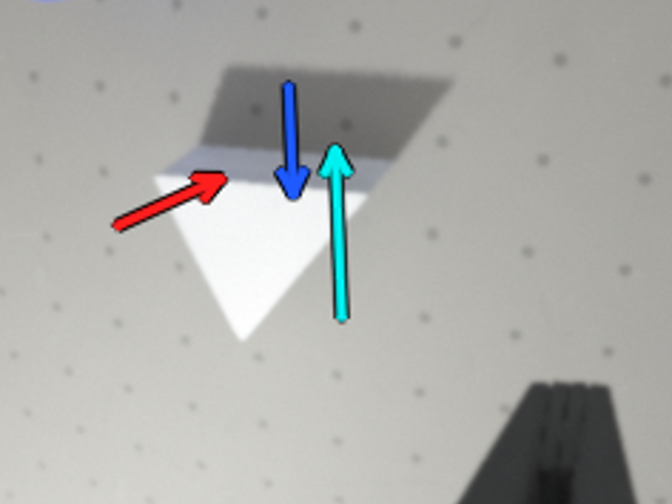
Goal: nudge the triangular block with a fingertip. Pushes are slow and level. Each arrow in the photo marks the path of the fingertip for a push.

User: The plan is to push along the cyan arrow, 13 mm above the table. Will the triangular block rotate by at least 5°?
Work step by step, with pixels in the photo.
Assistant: The push goes from [341, 317] to [335, 150].
In the photo, it goes mostly up.
The center of mass is at [268, 220]. Projected to the push's height, it's at [272, 216].
The push's line passes right of the center of mass.
Pushing up, right of the center of mass, turns it counterclockwise.
Answer: Yes.
